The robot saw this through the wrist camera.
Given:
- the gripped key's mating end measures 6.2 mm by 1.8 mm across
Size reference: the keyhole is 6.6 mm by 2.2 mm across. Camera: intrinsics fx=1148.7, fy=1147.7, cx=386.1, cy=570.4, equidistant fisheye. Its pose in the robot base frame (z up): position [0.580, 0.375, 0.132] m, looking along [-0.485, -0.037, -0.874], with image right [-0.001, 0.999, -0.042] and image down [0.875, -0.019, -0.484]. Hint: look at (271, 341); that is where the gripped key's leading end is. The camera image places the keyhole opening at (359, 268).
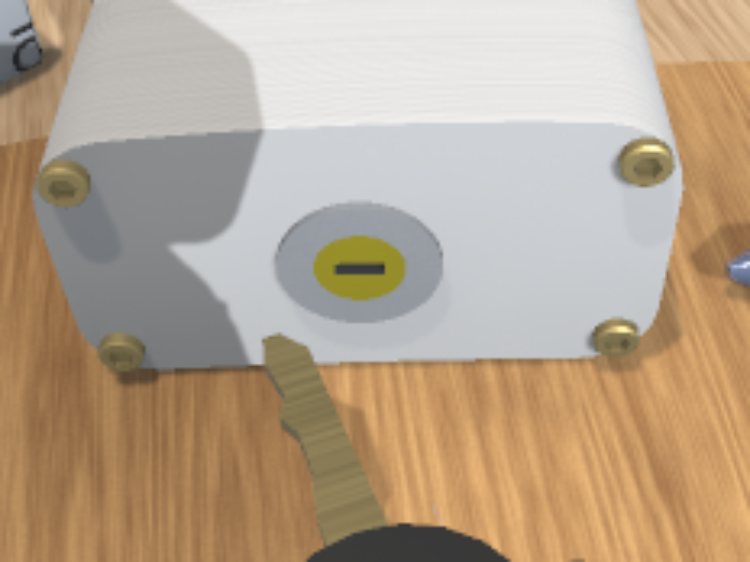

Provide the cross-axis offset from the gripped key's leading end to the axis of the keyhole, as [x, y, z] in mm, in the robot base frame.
[0.0, 7.7, -17.9]
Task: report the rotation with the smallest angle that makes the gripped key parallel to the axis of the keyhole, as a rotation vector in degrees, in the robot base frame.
[0, 0, -21]
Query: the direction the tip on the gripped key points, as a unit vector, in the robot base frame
[-0.93, -0.36, 0.00]
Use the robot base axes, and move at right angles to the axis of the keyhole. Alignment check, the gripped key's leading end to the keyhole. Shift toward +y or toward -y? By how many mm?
7.7 mm +y
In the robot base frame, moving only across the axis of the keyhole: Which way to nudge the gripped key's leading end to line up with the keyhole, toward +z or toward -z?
-z
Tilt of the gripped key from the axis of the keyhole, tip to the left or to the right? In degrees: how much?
21 deg left
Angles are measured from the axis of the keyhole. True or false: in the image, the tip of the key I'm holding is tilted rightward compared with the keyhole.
False
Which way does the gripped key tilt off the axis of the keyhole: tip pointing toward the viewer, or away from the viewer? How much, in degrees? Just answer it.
2 deg away
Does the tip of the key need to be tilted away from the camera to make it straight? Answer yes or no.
no
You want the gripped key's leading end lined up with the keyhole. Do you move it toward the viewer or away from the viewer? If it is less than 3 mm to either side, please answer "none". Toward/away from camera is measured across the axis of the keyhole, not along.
away
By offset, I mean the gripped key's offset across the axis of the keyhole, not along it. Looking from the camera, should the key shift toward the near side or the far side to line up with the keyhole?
Far side
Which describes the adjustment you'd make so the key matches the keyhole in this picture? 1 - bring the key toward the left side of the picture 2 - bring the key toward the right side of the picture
2
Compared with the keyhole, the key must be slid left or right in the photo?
Right
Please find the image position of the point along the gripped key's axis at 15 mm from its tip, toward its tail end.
(317, 448)
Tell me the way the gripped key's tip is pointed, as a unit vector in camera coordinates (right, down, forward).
[-0.36, -0.81, 0.46]
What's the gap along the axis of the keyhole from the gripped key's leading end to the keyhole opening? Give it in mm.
27.6 mm
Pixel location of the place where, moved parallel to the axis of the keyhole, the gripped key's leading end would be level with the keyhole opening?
(286, 169)
